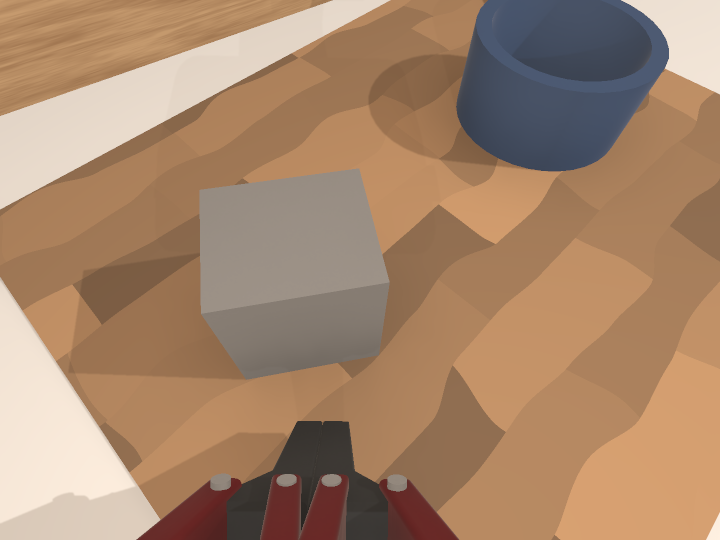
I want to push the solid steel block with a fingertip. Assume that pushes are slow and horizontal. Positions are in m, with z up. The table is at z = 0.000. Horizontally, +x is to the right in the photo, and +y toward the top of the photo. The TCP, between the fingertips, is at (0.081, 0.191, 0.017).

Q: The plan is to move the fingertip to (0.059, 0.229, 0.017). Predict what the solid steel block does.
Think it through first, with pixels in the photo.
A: The push goes from (322, 449) to (267, 340).
In the photo, it goes mostly up.
The center of mass is at (298, 281). Projected to the push's height, it's at (302, 298).
The push's line passes left of the center of mass.
Pushing up, left of the center of mass, turns it clockwise.
Answer: It slides, and turns clockwise by about 20° (seen from above).

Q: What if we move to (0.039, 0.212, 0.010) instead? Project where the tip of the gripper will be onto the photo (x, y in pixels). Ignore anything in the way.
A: (209, 390)

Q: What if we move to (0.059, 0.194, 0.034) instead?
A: (244, 428)

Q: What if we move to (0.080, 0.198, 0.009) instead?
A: (323, 430)
